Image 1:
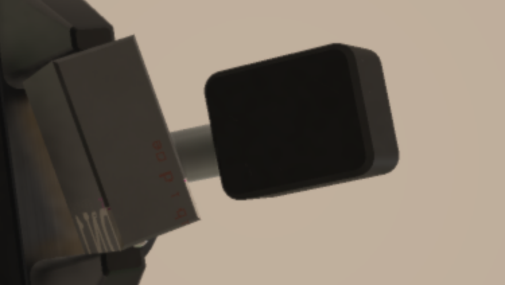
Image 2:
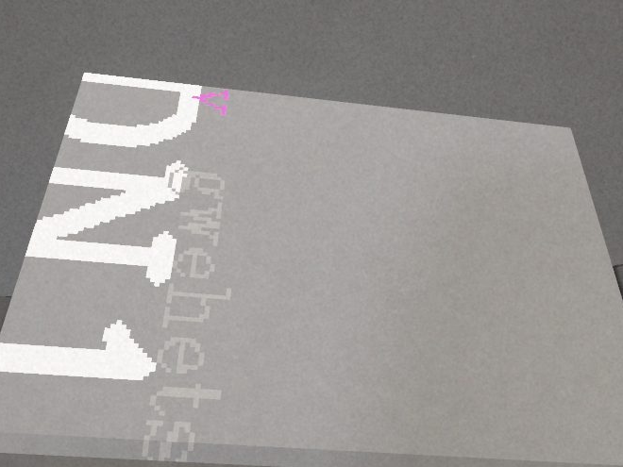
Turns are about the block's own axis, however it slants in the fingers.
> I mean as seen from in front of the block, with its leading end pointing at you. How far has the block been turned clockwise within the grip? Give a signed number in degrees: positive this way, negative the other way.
-13

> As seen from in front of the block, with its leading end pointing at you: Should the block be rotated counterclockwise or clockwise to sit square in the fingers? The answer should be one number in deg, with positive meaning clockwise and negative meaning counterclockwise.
+13

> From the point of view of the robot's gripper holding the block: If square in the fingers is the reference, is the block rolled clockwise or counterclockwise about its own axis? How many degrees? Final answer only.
13 deg clockwise

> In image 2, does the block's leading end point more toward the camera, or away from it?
Away
